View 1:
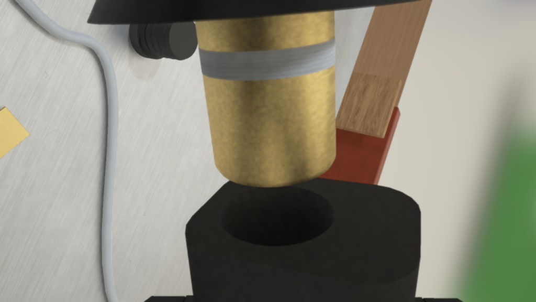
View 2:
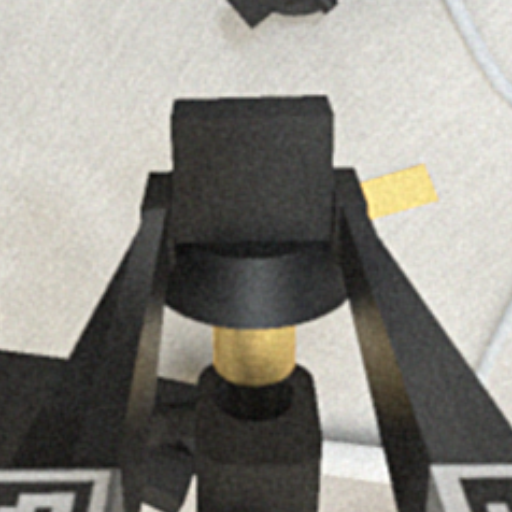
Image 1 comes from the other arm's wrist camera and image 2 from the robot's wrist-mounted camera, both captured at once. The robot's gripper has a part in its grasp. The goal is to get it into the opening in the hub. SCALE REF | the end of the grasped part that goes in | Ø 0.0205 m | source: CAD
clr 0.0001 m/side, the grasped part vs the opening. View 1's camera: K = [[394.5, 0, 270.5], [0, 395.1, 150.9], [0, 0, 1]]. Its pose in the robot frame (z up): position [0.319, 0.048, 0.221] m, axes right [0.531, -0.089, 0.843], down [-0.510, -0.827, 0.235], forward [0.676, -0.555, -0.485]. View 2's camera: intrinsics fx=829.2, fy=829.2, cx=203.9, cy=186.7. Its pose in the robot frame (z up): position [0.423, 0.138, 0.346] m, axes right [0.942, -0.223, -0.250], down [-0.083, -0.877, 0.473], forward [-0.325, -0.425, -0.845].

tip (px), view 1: [275, 160]
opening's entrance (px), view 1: [276, 211]
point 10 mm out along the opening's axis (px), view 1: [275, 161]
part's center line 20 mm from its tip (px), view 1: [266, 40]
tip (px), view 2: [254, 361]
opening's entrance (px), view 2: [253, 394]
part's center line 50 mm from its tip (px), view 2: [251, 175]
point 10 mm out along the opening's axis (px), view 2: [254, 362]
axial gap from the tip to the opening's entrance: 10.2 mm
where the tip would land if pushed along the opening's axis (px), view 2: [253, 394]
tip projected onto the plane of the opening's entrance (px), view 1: [276, 211]

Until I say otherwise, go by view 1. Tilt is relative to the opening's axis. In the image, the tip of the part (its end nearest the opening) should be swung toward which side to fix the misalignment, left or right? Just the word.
left

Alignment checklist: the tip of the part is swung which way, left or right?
right

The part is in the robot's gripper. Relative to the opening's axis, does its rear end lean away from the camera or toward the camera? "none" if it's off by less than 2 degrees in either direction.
none
